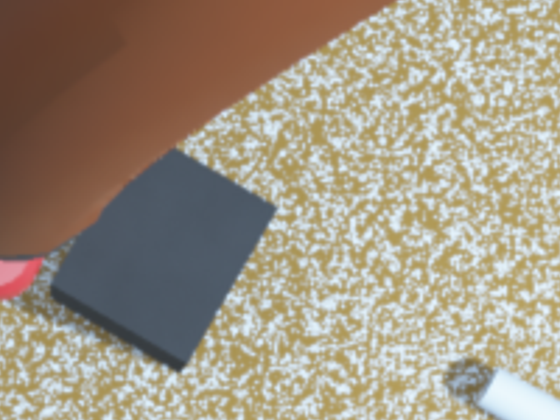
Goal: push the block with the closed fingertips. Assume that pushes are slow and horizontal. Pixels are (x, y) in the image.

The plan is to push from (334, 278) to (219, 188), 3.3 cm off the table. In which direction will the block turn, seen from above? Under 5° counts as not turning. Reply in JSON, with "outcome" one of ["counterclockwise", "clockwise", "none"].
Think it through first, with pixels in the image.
In the image, it goes mostly left.
The center of mass is at (161, 254).
The push's line passes above the center of mass.
Pushing left, above the center of mass, turns it counterclockwise.
Answer: {"outcome": "counterclockwise"}
